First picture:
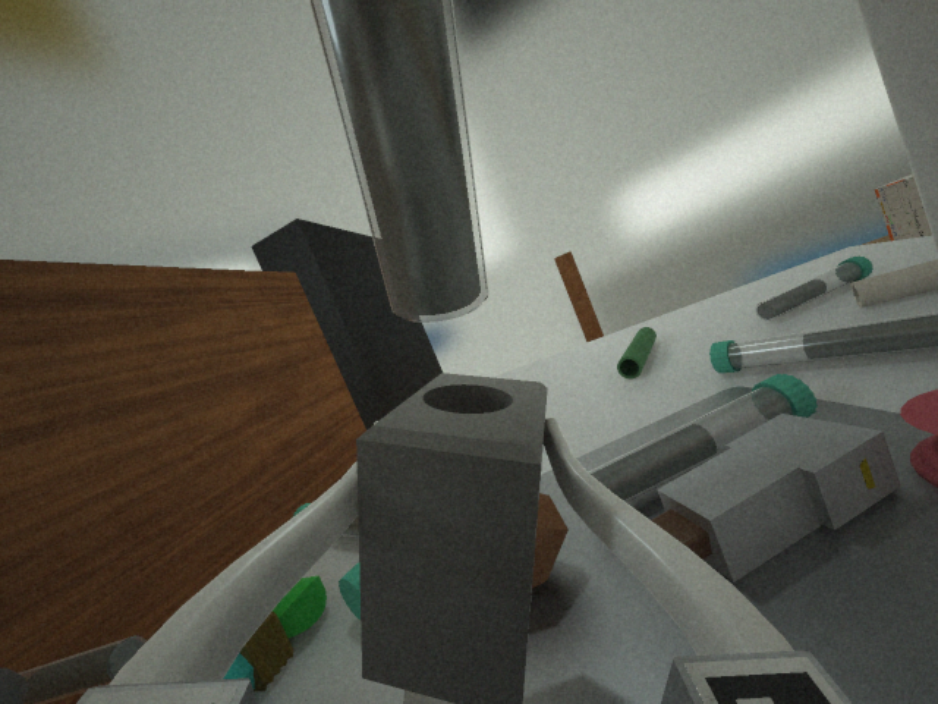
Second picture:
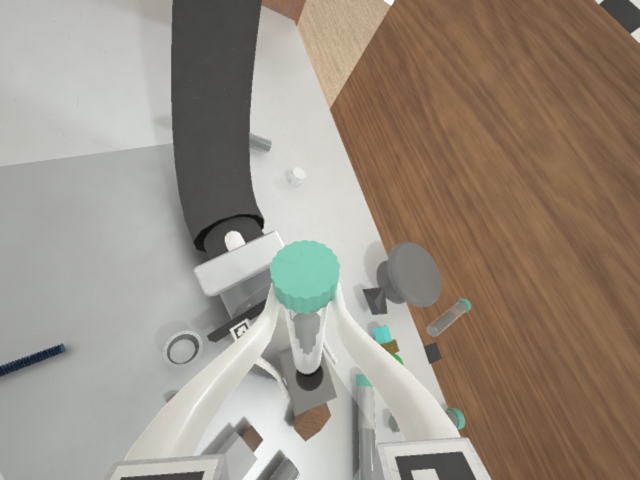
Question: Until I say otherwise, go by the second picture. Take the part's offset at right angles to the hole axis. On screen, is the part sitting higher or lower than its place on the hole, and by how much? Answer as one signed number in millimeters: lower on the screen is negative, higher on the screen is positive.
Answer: +15 mm

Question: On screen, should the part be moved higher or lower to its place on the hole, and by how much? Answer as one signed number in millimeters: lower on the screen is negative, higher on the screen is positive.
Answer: -15 mm

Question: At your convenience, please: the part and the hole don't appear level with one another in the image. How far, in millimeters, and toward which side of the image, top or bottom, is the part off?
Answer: Toward the top, 15 mm

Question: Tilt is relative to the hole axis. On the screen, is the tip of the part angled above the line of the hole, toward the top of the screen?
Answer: No

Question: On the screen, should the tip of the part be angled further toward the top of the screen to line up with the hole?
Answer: Yes

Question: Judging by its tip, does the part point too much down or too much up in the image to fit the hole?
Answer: down

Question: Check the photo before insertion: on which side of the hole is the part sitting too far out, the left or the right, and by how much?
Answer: The left, 2 mm
